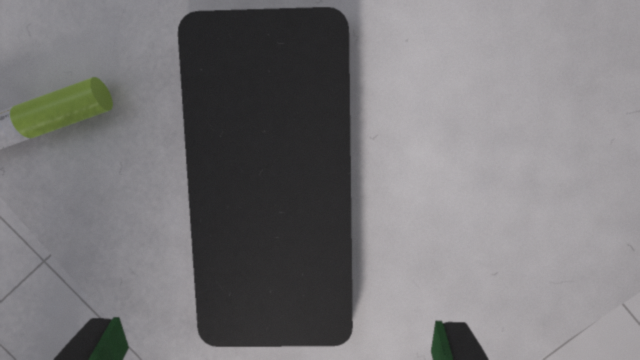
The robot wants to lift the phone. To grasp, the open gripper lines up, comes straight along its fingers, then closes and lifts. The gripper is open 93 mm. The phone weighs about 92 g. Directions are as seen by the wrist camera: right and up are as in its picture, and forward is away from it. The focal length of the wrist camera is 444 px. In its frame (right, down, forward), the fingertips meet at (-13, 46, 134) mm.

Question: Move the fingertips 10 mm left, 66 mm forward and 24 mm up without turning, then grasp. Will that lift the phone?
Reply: No
